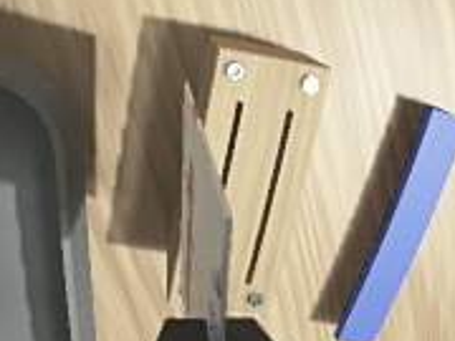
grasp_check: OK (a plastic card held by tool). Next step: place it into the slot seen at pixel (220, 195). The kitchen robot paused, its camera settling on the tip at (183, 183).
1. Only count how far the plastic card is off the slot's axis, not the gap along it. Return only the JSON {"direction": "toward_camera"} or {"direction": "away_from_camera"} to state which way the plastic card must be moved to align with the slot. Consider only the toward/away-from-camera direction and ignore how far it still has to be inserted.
{"direction": "away_from_camera"}
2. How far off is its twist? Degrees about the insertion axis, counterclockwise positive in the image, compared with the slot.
+9
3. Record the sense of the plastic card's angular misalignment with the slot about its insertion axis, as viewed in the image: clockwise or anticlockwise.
anticlockwise
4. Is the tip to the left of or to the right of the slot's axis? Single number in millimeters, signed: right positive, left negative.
-9.4
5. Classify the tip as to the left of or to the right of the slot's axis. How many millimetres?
Left, 9.4 mm
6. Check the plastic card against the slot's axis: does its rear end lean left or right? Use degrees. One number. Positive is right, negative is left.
1
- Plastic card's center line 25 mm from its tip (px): (189, 220)
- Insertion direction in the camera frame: [0.02, -0.22, 0.98]
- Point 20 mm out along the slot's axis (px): (227, 224)
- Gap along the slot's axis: 9.1 mm
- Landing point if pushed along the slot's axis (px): (182, 172)
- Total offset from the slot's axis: 12.9 mm
